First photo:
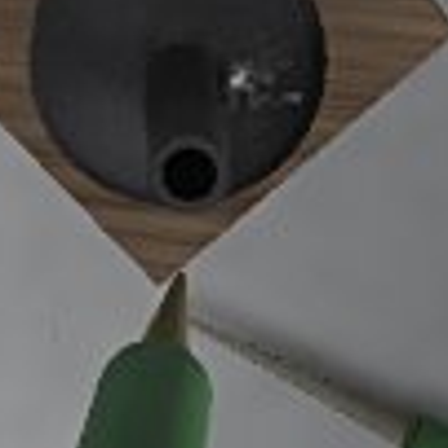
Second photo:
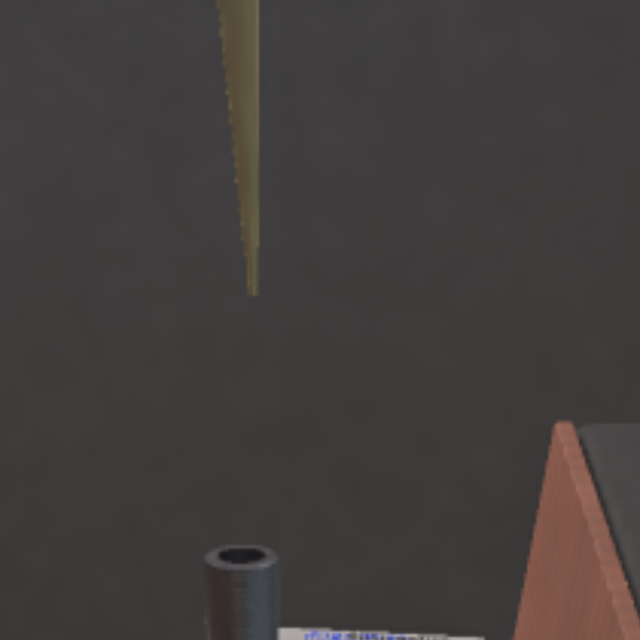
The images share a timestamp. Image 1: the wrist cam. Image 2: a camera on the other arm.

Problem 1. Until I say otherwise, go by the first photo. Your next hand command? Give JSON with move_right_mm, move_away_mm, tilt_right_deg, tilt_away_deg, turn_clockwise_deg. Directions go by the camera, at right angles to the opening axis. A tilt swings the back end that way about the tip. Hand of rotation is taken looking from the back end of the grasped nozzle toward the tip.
{"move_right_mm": 2.3, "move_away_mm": -0.9, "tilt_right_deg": 3, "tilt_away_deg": 7, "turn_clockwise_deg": 0}
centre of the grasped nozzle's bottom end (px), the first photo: [180, 277]
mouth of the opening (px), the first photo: [189, 174]
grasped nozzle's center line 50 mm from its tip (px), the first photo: [157, 380]
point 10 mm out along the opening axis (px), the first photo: [191, 195]
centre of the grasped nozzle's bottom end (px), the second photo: [253, 294]
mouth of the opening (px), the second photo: [241, 555]
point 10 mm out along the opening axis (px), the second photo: [240, 493]
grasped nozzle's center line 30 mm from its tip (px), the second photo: [242, 83]
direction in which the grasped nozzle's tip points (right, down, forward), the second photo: [0.07, 0.90, 0.42]
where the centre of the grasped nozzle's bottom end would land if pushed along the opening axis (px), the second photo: [257, 556]
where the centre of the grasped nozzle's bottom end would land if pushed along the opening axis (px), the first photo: [172, 182]
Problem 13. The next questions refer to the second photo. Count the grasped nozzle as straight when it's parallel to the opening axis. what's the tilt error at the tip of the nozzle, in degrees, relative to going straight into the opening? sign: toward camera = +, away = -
-8°
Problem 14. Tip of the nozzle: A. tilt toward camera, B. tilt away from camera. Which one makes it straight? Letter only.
A
